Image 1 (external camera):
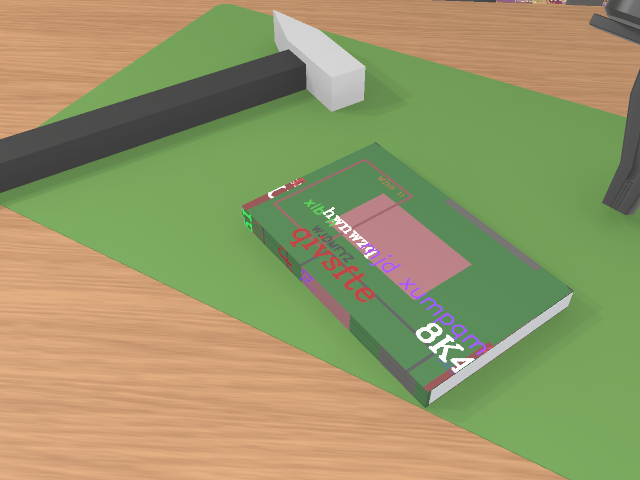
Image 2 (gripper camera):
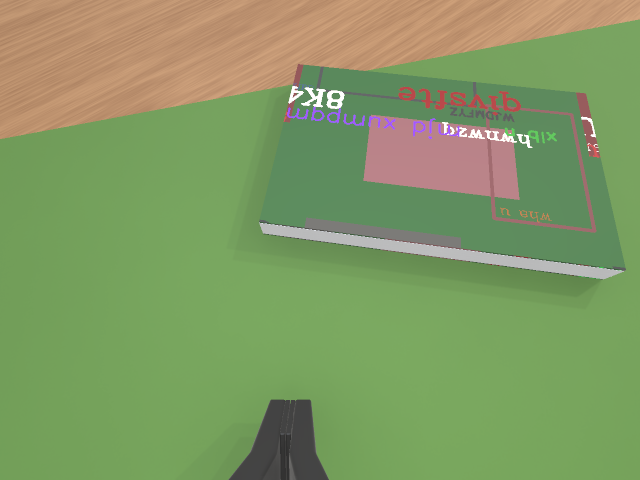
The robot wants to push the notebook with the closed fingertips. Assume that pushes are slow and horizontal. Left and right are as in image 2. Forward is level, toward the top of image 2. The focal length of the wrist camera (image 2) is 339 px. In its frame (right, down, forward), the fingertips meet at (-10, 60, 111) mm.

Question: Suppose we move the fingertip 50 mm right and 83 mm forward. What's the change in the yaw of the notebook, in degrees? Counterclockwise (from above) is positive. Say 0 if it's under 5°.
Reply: 0
